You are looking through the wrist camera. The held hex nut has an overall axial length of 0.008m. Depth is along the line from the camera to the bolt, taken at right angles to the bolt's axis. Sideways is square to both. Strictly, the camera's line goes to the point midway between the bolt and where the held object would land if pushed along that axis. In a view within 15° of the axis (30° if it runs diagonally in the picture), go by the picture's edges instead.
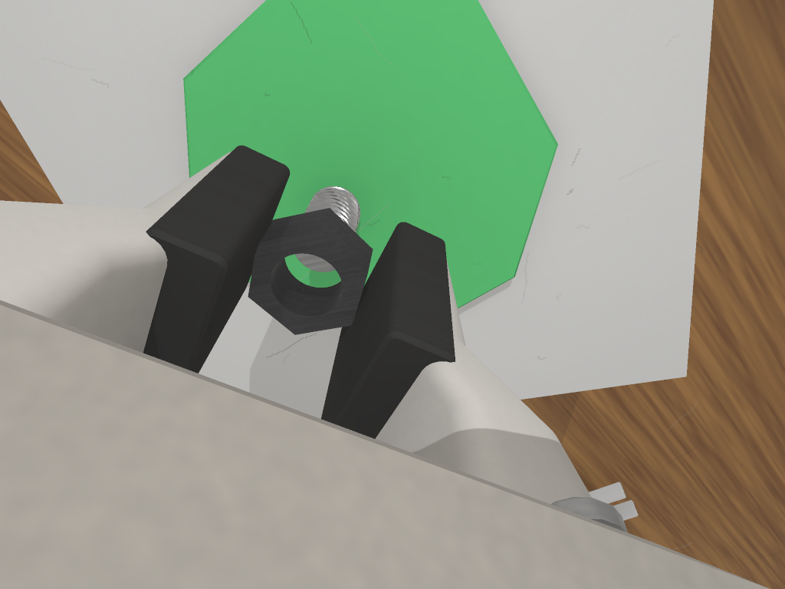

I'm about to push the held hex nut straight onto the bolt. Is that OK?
Yes. It's lined up and straight, so guide it straight on.
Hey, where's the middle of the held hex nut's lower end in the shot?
(317, 259)
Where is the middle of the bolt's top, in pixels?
(320, 247)
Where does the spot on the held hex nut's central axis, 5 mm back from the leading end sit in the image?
(311, 274)
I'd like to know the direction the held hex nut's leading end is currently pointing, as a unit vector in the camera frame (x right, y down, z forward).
[0.06, -0.53, 0.85]
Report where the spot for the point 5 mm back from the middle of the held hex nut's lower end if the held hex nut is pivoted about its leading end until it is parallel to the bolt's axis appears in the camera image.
(311, 274)
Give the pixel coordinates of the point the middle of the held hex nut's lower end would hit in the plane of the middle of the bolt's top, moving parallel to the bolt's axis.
(321, 248)
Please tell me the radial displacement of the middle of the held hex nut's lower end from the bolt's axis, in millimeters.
0.2
